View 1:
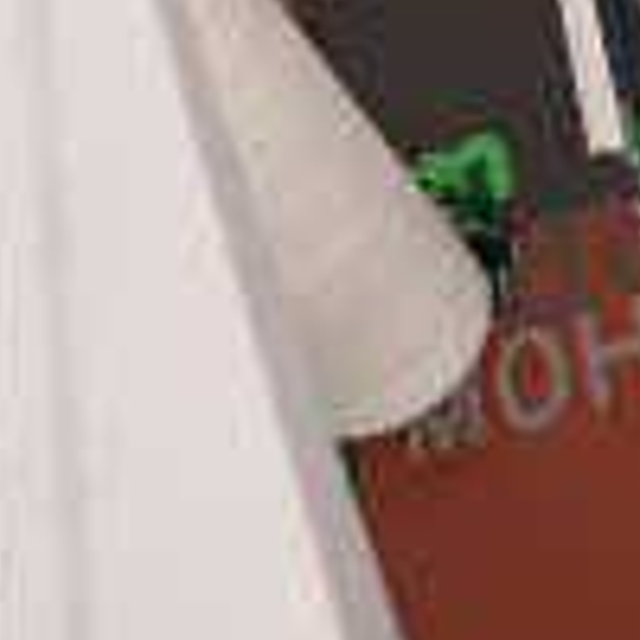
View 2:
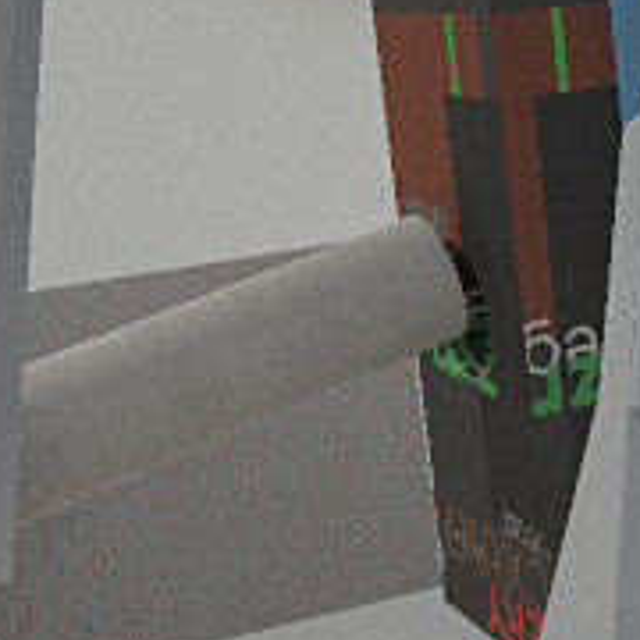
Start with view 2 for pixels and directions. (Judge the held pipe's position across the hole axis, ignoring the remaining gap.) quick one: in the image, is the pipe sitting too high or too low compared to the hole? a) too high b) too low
a
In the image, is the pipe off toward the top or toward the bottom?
Top
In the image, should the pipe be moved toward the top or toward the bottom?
Bottom
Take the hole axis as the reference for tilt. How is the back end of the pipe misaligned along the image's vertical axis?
Tilted down
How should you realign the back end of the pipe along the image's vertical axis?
Tilt it up
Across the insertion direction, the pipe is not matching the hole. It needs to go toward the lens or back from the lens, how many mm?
Back from the lens, 1.1 mm.
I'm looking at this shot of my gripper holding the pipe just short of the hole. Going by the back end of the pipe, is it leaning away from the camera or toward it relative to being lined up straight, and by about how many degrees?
Away from the camera, 5°
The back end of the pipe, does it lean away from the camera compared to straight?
Yes
